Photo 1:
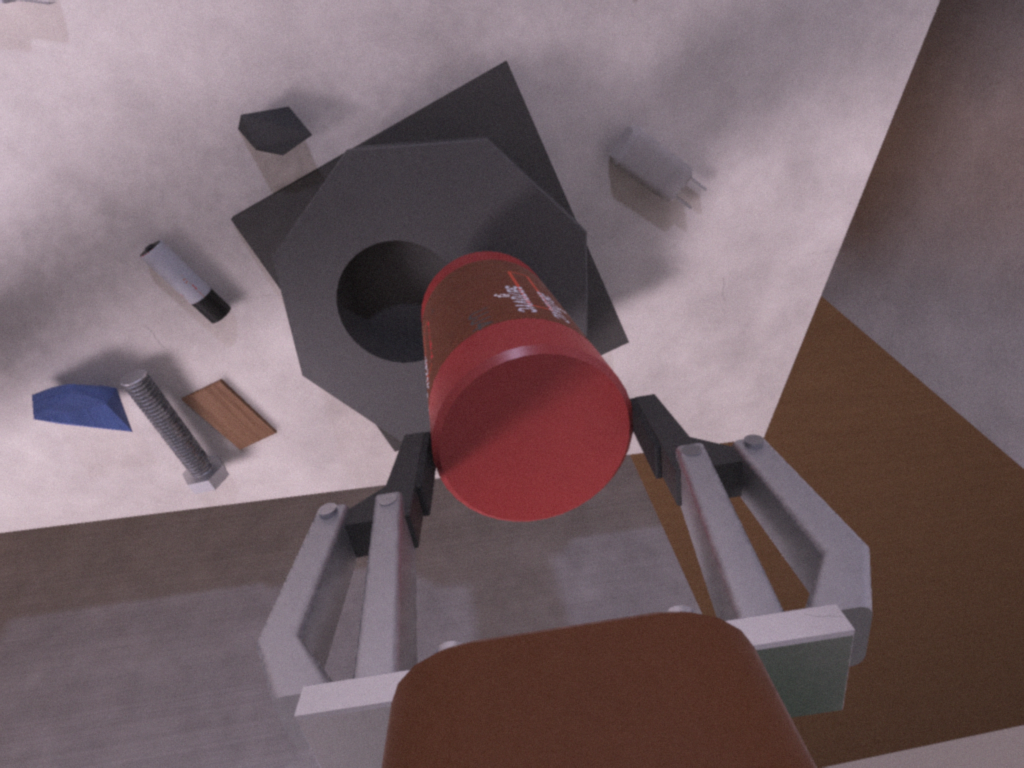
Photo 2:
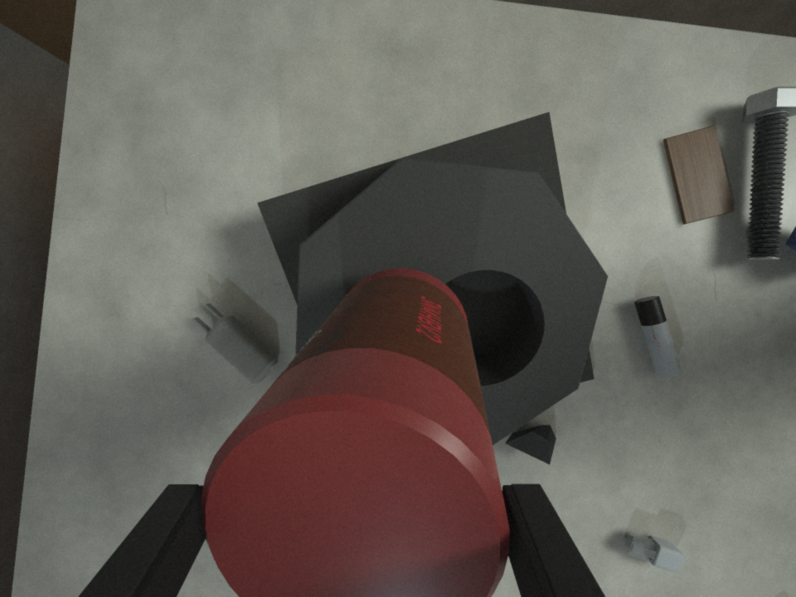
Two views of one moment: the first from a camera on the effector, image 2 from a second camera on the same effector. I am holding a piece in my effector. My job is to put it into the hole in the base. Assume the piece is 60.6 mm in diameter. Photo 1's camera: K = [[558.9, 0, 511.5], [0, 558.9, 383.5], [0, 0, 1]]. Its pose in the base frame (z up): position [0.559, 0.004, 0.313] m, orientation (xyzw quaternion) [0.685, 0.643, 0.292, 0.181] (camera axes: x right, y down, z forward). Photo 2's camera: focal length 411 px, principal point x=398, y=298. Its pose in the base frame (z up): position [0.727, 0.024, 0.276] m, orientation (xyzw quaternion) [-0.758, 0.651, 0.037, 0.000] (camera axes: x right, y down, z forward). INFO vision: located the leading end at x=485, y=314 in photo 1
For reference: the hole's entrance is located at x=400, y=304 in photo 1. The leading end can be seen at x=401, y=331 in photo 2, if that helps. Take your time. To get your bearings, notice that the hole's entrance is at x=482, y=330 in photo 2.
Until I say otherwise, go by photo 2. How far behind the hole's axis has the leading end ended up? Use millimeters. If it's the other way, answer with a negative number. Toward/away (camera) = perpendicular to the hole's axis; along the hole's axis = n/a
-20.4
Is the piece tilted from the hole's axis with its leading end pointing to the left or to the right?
Right
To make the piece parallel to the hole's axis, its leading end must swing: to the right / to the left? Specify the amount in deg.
Left, 6°
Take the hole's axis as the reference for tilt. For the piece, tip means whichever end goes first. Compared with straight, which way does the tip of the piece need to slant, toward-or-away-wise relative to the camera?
Toward the camera
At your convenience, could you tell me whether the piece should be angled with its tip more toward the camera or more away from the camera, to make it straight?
Toward
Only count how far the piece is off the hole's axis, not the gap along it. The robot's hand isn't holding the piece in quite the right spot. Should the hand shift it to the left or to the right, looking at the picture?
It should shift it to the right.
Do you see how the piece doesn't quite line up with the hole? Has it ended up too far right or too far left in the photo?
It's ended up too far left.
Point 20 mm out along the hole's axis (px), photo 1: x=395, y=317
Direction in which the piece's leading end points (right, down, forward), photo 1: [-0.17, -0.43, 0.89]
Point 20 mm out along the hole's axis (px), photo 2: x=491, y=346
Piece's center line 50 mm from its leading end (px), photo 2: x=389, y=381
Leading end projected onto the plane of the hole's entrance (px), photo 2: x=400, y=318
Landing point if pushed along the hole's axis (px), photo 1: x=485, y=302
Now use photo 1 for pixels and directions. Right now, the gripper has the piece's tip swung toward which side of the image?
Left
